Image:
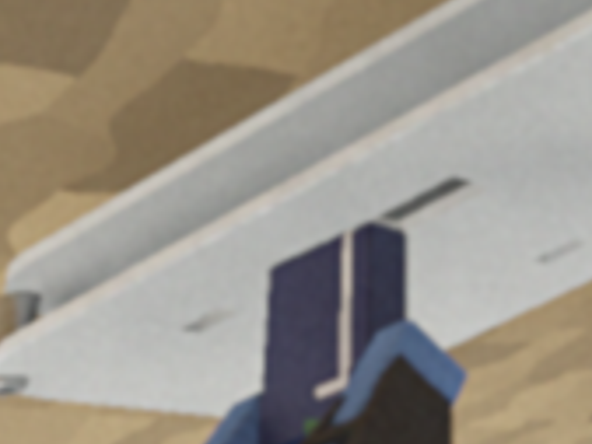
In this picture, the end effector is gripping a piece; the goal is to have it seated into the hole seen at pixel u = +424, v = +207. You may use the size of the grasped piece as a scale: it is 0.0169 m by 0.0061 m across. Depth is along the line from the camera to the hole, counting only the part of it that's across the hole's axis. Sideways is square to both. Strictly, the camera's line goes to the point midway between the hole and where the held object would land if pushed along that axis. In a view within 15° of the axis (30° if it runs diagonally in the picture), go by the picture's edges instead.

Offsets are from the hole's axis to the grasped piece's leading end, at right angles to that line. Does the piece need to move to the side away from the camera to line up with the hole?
Yes
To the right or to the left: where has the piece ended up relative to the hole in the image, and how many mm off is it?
To the left, 10 mm
